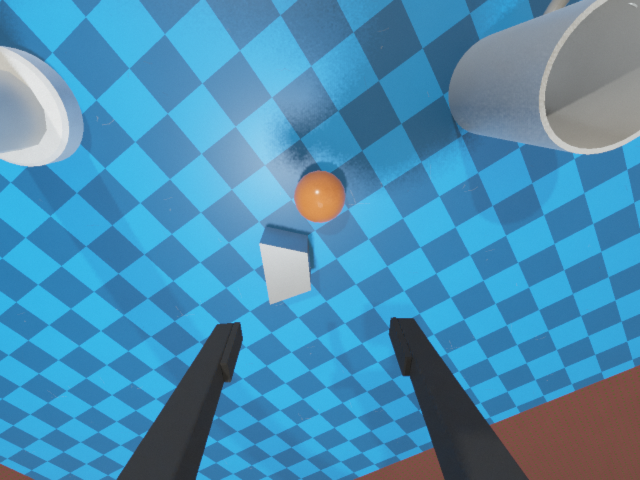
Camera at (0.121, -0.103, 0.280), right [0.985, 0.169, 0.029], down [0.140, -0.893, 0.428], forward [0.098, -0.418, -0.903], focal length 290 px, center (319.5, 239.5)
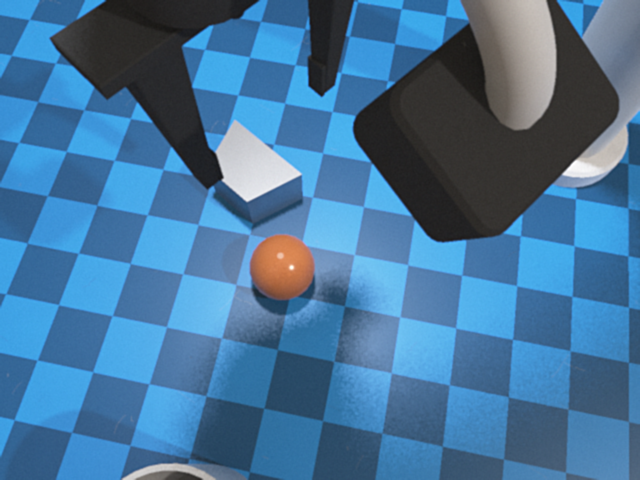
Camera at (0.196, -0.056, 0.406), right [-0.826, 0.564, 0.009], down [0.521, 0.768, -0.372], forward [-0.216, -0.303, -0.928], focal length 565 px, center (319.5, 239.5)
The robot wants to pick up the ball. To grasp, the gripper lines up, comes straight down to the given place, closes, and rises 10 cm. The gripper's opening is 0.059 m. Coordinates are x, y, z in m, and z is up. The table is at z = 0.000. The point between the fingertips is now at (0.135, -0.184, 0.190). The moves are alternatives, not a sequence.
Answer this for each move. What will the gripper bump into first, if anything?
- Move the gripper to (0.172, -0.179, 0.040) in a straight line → The ball
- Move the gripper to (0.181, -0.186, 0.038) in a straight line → The ball
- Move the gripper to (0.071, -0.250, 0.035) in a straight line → The trapezoidal steel block
